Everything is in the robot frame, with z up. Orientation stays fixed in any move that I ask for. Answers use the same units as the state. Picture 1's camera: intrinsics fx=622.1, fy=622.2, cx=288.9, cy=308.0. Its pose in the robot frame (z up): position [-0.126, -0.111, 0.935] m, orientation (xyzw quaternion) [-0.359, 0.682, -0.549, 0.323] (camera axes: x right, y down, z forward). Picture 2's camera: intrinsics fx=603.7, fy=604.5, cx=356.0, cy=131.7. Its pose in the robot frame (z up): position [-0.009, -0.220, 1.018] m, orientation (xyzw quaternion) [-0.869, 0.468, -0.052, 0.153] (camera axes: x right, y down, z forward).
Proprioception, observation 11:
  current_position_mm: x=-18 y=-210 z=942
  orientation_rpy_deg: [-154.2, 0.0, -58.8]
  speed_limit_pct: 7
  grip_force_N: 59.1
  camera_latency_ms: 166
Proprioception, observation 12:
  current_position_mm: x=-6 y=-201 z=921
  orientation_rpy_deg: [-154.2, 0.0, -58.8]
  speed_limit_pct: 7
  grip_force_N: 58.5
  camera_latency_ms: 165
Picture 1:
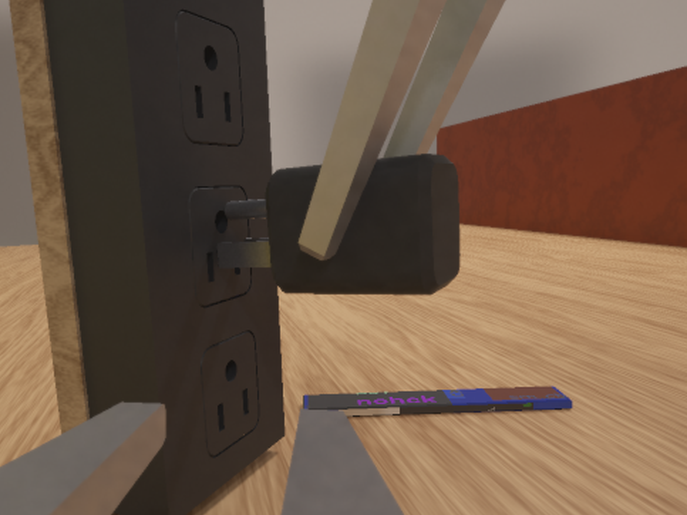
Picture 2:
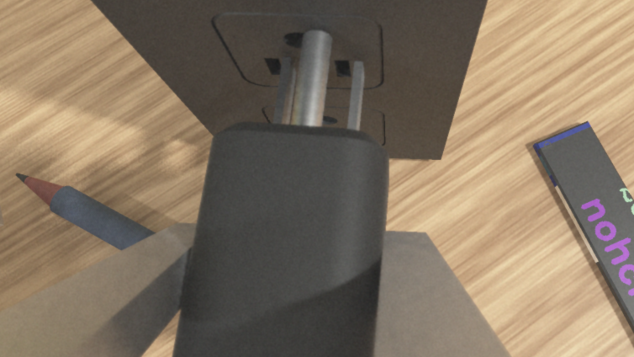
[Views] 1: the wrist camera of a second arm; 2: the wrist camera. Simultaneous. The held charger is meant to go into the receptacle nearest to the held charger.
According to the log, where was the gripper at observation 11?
x=-18 y=-210 z=942
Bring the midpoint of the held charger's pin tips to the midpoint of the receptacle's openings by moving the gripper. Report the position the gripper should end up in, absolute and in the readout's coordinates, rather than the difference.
x=-7 y=-198 z=918
